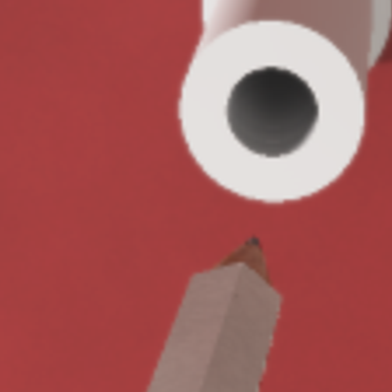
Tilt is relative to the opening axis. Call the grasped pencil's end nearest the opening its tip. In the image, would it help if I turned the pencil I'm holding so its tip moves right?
No
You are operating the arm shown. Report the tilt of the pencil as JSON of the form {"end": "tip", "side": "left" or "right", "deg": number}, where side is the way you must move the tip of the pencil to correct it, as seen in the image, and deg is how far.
{"end": "tip", "side": "left", "deg": 1.8}
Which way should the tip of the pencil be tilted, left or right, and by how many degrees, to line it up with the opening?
Left, 1.8 degrees
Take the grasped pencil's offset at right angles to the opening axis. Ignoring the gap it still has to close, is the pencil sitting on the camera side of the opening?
No
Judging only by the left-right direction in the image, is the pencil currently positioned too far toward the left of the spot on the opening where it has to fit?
No
